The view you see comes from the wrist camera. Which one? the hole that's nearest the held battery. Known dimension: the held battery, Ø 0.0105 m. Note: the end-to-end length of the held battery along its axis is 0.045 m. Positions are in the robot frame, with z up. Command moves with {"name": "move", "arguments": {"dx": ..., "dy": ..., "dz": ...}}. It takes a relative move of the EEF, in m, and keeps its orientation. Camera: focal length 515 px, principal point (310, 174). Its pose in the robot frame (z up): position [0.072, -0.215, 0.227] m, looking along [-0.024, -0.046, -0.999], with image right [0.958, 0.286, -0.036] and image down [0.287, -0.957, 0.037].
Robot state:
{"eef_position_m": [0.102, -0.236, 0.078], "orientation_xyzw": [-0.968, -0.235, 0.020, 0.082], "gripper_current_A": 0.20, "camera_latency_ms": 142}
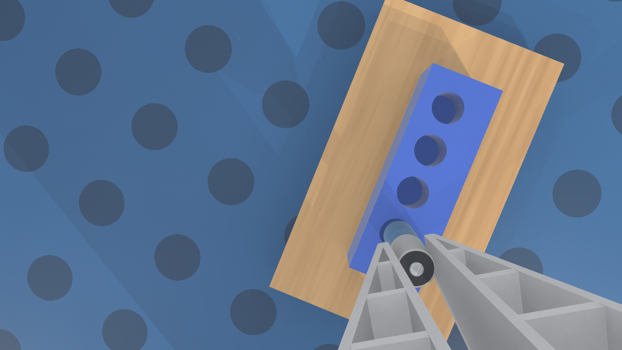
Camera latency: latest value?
142 ms
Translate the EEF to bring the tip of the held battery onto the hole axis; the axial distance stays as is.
{"name": "move", "arguments": {"dx": -0.001, "dy": 0.000, "dz": 0.000}}
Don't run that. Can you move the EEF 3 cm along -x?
{"name": "move", "arguments": {"dx": -0.030, "dy": 0.000, "dz": 0.000}}
